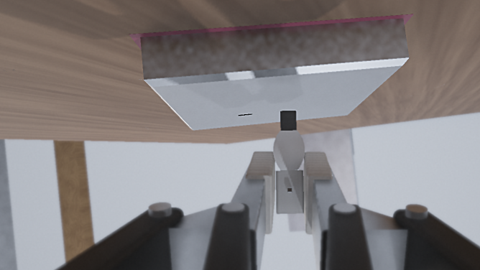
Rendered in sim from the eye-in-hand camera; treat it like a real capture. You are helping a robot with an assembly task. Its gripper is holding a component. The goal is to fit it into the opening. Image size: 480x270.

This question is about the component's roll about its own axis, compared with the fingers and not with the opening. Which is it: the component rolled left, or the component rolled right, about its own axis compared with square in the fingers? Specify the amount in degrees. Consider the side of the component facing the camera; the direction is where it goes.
Can't tell exactly from this view: probably between 3° left and 26° right. I'd look again from closer, or from another side.

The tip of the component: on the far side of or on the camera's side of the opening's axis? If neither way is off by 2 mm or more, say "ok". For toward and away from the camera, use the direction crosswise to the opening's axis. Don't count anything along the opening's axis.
Camera's side

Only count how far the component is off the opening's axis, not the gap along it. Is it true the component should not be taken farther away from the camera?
No

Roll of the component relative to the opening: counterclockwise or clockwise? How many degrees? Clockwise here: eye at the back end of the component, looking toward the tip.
Hard to tell from this view: probably between 20° clockwise and 9° counterclockwise. I'd look again from closer, or from another side.

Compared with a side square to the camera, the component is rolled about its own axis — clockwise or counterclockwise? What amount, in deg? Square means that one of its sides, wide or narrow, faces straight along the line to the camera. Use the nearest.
Unclear from this view: probably between 9° clockwise and 20° counterclockwise. I'd look again from closer, or from another side.
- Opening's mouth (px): [245, 114]
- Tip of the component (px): [288, 111]
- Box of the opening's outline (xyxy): [238, 113, 252, 115]
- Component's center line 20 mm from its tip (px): [289, 172]
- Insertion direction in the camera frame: [-0.12, -0.99, 0.09]
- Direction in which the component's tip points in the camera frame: [-0.02, -0.99, 0.10]
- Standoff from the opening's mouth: 7.0 mm
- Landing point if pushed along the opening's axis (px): [285, 90]
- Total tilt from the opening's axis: 6°
